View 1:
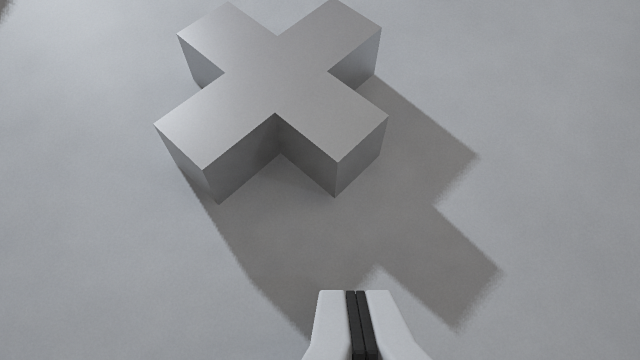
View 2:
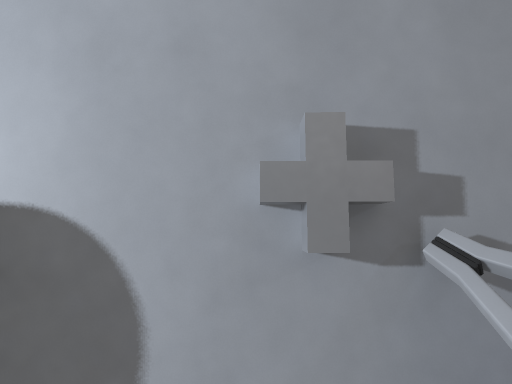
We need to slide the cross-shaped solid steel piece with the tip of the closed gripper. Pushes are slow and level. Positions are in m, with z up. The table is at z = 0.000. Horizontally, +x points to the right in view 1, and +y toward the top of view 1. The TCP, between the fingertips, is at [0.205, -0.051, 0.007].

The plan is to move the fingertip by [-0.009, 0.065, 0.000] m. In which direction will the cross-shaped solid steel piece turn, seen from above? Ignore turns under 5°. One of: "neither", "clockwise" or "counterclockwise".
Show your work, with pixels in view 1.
The push goes from [354, 312] to [319, 117].
In view 1, it goes mostly up.
The center of mass is at [279, 95]. Projected to the push's height, it's at [279, 102].
The push's line passes right of the center of mass.
Pushing up, right of the center of mass, turns it counterclockwise.
Answer: counterclockwise
